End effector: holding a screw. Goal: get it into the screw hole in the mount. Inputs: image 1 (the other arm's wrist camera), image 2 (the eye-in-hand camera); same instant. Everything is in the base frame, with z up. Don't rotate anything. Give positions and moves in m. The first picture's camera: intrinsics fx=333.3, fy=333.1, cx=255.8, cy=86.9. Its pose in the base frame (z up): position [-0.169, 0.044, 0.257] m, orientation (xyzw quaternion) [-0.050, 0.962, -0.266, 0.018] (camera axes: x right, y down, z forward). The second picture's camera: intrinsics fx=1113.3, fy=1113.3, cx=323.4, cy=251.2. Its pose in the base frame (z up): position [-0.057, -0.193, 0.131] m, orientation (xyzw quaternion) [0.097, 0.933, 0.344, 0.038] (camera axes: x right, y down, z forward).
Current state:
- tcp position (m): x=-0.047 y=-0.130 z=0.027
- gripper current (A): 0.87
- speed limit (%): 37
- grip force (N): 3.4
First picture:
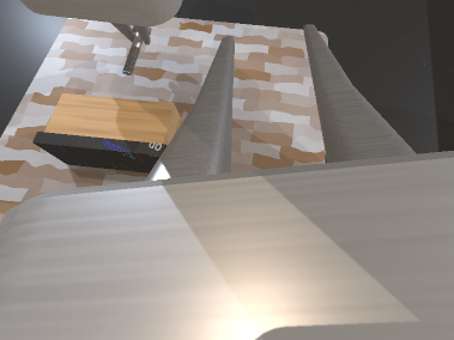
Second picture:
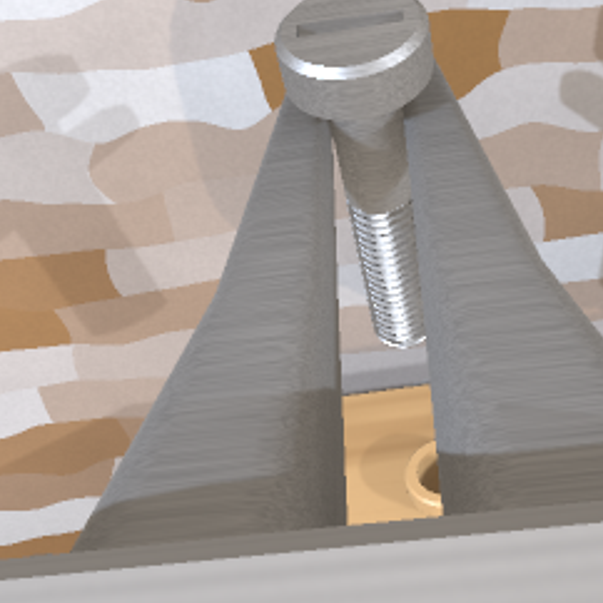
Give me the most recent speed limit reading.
37%

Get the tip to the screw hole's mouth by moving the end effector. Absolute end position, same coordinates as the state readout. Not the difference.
x=-0.048 y=-0.102 z=0.029
